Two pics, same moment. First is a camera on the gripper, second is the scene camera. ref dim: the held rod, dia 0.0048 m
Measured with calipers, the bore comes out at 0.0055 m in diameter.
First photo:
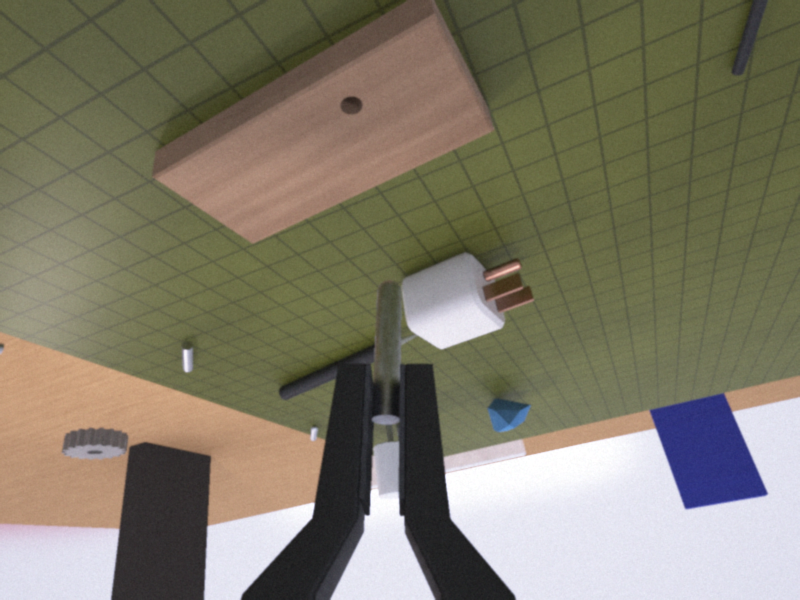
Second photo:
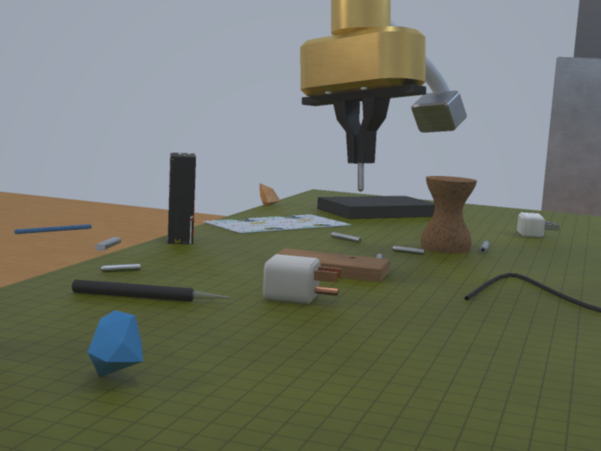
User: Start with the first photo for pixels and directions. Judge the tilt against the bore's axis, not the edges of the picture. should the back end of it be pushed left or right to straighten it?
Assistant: right

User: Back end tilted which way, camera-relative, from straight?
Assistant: Toward the camera.

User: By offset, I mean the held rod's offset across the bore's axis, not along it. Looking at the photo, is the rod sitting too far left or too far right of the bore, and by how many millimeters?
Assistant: Too far right, 3.4 mm
